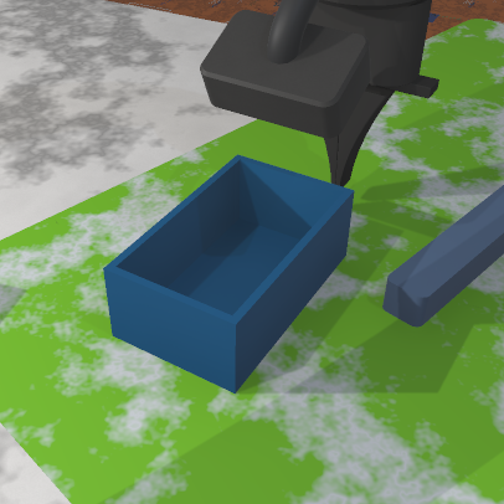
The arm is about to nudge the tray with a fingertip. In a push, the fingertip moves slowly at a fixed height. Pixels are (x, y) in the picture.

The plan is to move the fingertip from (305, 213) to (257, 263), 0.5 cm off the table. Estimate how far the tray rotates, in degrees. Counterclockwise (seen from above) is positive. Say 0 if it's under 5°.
0
